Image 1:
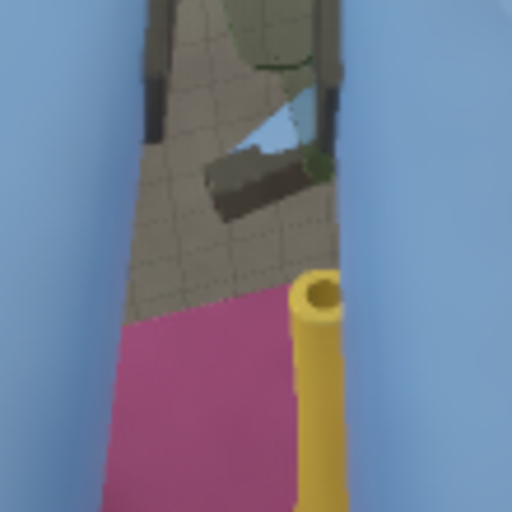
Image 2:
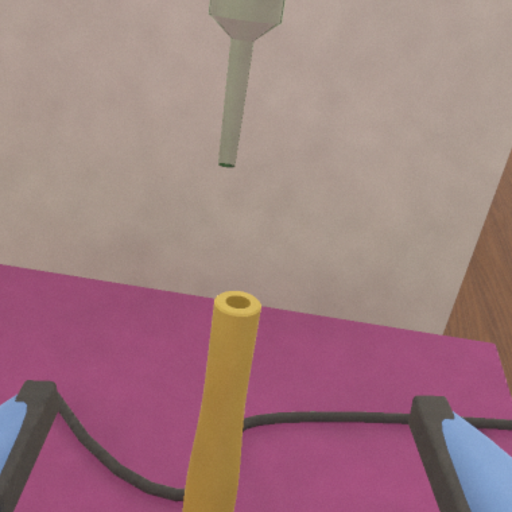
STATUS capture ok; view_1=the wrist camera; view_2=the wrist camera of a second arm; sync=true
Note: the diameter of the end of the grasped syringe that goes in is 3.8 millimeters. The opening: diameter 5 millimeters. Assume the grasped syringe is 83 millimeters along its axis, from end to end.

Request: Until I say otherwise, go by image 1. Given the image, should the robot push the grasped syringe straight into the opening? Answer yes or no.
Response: No. Swing the grasped syringe's rear end 7.4° to the right and 2.0° away from the viewer, pivoting on its bottom. Shift the grasped syringe 0.05 cm to the left and 0.55 cm away from the viewer. Then slide it straight in.
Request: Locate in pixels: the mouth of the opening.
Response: (324, 294)
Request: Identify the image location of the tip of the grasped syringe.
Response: (321, 177)
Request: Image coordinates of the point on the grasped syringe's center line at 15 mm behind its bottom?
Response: (298, 84)
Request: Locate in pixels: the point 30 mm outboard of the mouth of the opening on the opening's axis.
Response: (313, 121)
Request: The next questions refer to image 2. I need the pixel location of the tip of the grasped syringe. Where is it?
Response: (226, 165)
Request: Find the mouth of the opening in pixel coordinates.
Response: (238, 302)
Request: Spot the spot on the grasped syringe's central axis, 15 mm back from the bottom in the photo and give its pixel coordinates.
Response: (238, 71)
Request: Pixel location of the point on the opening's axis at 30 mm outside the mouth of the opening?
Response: (259, 150)
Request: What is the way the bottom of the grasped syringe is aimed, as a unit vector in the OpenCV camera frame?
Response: [-0.11, 0.84, 0.52]
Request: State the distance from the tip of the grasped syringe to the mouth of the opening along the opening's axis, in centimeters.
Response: 2.62
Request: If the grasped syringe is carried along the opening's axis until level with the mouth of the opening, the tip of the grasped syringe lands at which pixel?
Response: (211, 295)
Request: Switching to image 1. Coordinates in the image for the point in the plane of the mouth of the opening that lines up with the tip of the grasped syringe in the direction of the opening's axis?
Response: (331, 328)
